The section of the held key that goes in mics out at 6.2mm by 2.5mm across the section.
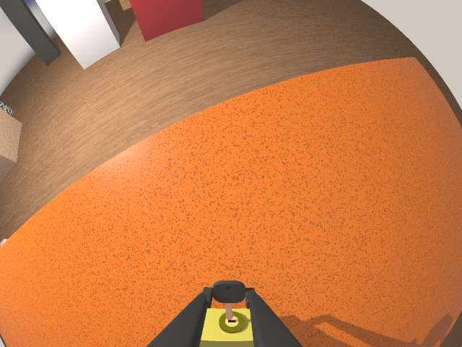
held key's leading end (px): (229, 318)
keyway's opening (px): (231, 321)
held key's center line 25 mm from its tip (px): (229, 303)
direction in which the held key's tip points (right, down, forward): [0.00, 0.98, 0.22]
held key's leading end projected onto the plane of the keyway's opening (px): (229, 321)

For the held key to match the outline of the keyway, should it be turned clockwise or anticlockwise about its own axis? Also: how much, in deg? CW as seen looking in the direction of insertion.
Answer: Unclear from this view: somewhere between 15° clockwise and 27° anticlockwise. A closer look or another angle would help.

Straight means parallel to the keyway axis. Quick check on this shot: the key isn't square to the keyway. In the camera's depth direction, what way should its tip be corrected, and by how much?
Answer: Away from the camera, 3°

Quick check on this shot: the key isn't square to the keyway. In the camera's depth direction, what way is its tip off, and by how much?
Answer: Toward the camera, 3°
